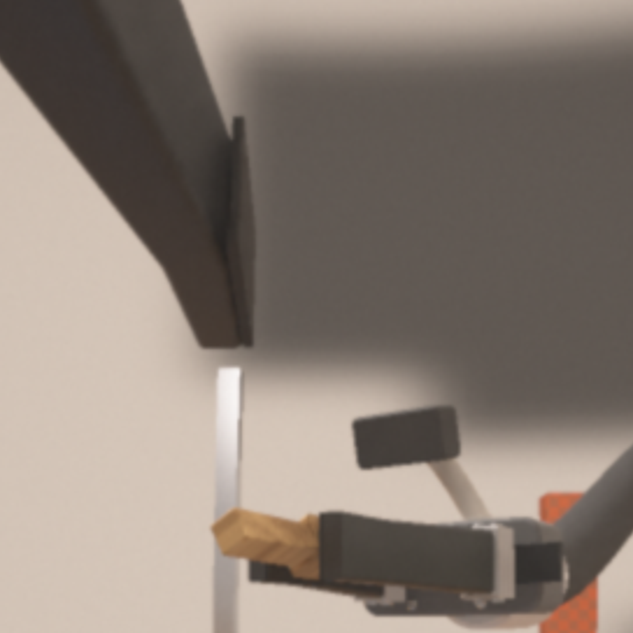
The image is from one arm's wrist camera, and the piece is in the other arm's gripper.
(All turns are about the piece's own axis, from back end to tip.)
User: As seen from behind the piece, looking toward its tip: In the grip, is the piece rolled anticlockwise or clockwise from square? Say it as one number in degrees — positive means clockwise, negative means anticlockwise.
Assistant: 30
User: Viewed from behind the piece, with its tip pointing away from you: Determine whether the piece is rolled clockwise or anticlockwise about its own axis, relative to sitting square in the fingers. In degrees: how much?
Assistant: clockwise, 30°
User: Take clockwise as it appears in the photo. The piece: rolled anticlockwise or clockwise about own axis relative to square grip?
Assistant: anticlockwise
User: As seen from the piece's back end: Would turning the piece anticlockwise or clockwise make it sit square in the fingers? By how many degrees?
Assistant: anticlockwise, 30°
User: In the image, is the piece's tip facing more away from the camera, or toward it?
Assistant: toward
